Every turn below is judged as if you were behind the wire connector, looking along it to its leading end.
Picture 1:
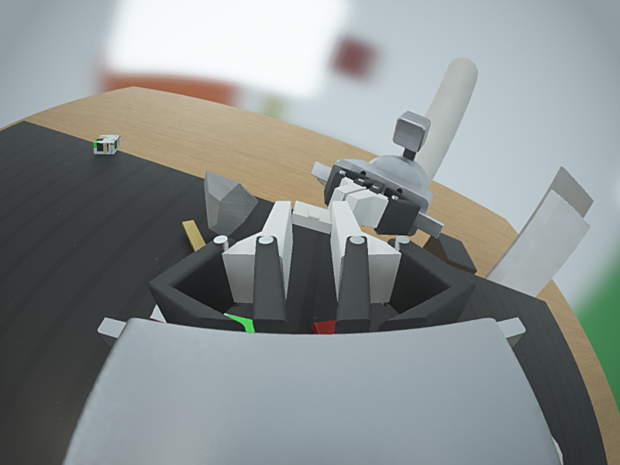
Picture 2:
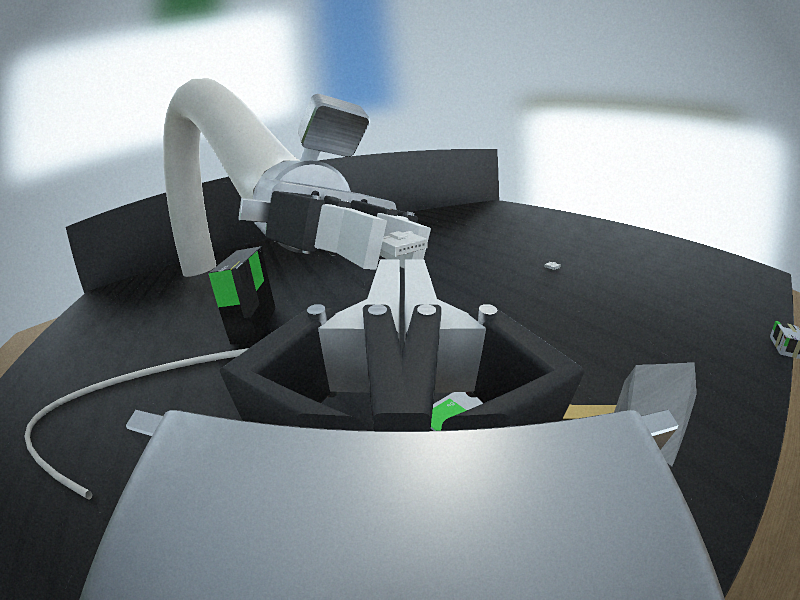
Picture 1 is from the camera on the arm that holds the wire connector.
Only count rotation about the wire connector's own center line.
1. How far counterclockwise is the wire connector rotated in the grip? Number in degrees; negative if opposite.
-18
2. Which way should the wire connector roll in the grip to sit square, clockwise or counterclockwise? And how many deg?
counterclockwise, 18°
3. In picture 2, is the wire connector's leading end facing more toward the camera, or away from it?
toward
